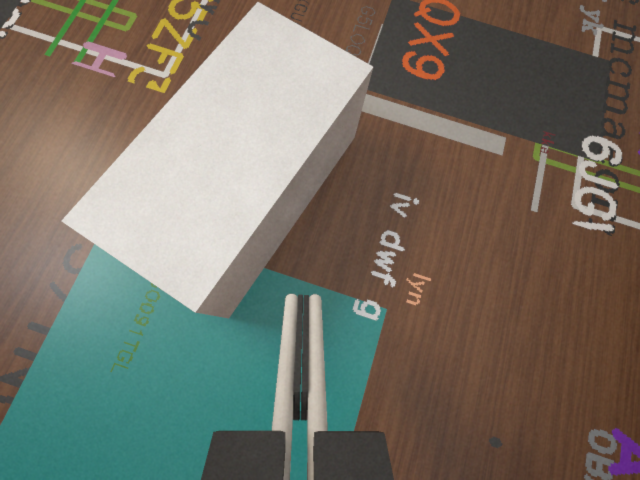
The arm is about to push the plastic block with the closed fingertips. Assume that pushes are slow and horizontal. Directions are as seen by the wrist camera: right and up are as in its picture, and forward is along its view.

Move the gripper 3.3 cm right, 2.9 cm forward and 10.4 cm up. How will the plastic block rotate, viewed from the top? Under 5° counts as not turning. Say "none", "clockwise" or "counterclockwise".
none

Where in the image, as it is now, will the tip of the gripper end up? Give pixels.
(381, 57)
